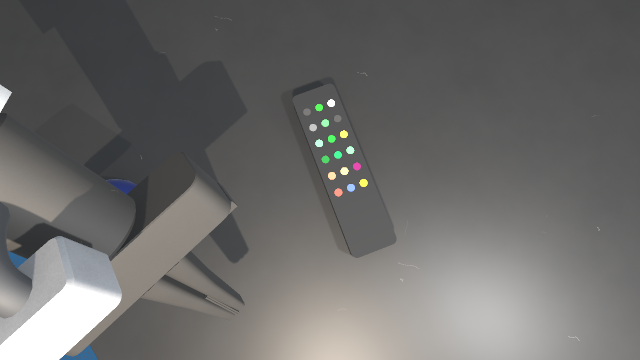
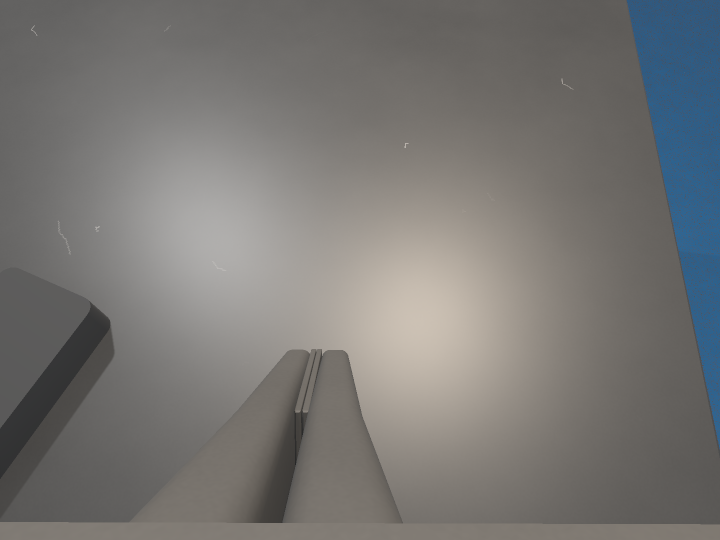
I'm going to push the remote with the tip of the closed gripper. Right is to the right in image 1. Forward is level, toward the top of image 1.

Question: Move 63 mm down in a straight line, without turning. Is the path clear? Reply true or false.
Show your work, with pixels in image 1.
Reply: Path of the gripper's tip: [235, 307] to [252, 294]
Height above the table: 61 mm to -2 mm
After 58 mm, a finger hits the table at [248, 291].
Answer: false
